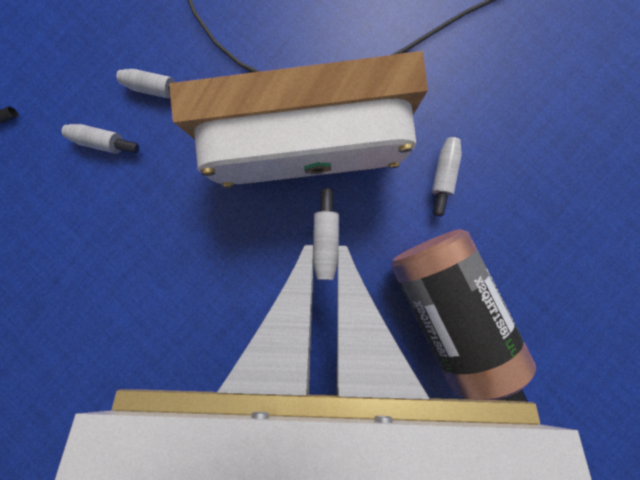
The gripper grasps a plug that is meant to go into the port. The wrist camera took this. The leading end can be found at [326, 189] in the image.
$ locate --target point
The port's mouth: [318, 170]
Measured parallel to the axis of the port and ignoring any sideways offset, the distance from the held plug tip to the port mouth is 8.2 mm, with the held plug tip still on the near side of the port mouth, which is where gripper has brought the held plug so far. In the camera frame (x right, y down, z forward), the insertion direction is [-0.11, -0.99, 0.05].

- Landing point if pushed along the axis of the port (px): [324, 169]
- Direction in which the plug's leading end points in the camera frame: [0.02, -0.98, 0.17]
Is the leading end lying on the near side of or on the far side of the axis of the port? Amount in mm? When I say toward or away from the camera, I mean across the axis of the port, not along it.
Far side, 1.0 mm
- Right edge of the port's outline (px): [324, 169]
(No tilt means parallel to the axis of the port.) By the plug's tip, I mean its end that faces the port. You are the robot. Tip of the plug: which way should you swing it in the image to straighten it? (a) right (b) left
b
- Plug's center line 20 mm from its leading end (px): [326, 236]
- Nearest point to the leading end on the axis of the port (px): [320, 189]
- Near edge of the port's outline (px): [317, 168]
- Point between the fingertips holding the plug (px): [325, 249]
